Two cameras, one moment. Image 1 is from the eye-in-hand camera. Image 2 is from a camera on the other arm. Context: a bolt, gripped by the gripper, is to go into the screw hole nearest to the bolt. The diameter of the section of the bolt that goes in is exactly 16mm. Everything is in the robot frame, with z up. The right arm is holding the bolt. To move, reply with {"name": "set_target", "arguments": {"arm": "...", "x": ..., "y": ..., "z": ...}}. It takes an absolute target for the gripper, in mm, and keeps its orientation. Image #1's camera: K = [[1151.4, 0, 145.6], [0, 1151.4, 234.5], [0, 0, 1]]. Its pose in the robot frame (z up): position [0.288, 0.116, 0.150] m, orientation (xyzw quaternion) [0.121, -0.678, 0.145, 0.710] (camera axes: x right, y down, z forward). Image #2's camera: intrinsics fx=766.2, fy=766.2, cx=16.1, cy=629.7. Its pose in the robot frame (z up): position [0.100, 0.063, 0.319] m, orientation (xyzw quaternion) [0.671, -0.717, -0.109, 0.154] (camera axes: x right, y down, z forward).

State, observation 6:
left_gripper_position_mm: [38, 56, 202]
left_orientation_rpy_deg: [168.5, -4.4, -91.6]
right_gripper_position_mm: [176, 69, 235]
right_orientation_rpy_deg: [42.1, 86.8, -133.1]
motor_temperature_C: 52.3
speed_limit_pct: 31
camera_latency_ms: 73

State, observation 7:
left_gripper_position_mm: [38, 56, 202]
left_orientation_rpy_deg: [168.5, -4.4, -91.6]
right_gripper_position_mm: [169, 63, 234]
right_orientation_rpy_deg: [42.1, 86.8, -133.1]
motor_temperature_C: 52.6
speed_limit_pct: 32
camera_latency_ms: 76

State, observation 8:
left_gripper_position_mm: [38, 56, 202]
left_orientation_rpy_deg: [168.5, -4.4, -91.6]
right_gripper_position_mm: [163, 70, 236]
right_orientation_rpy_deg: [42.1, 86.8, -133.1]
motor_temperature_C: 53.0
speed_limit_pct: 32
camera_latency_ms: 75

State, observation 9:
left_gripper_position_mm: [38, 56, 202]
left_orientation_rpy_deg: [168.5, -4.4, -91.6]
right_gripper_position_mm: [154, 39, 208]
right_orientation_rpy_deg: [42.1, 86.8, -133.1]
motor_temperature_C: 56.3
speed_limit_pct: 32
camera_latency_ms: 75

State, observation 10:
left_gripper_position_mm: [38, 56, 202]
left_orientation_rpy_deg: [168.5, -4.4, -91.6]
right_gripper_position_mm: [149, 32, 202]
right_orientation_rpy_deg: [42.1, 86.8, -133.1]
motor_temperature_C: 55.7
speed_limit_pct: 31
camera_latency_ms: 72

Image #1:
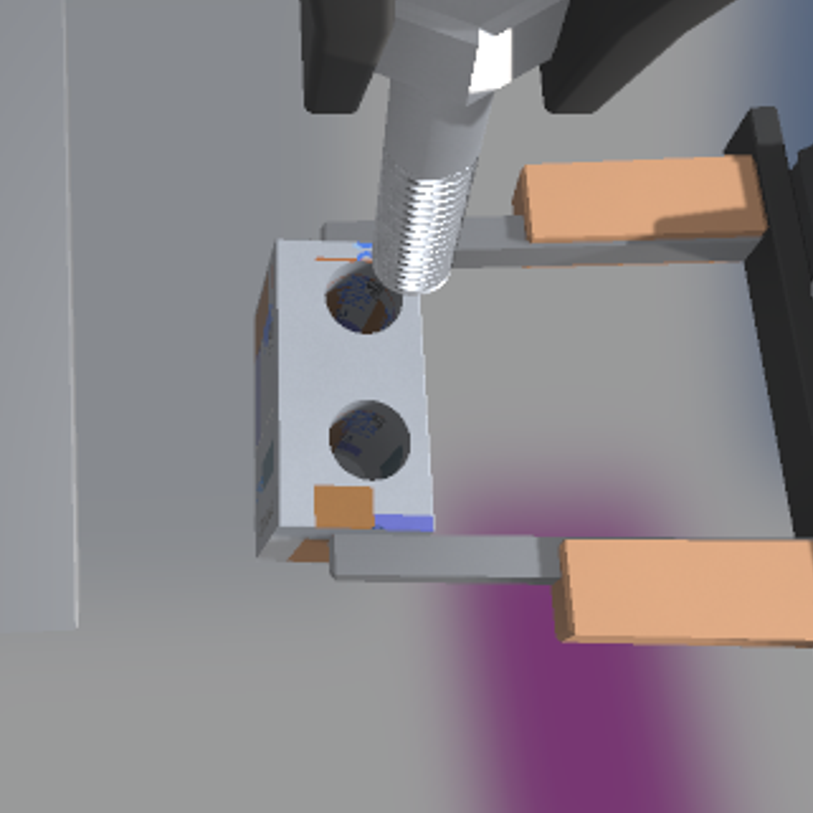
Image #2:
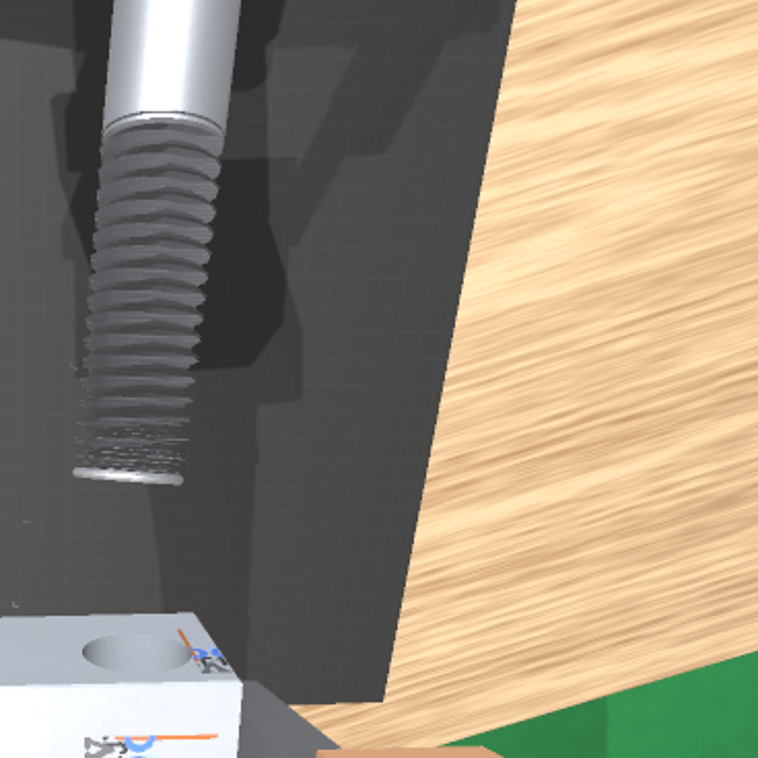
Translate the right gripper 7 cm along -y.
{"name": "set_target", "arguments": {"arm": "right", "x": 149, "y": -38, "z": 202}}
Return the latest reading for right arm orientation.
[42.1, 86.8, -133.1]
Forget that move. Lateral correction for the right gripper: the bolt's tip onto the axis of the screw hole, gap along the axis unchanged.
{"name": "set_target", "arguments": {"arm": "right", "x": 149, "y": 29, "z": 198}}
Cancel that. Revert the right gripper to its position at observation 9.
{"name": "set_target", "arguments": {"arm": "right", "x": 154, "y": 39, "z": 208}}
